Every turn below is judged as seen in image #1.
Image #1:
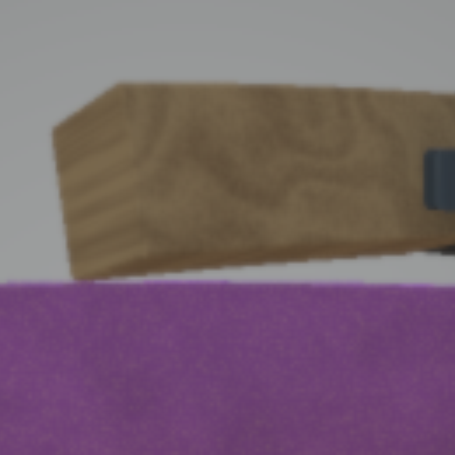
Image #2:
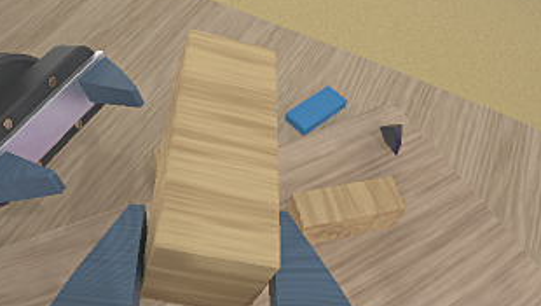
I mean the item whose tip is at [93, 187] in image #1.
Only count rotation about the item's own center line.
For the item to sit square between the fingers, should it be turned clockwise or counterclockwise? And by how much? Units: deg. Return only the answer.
Clockwise, 12.7 degrees
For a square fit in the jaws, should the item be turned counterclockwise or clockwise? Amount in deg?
Clockwise, 12.7 degrees
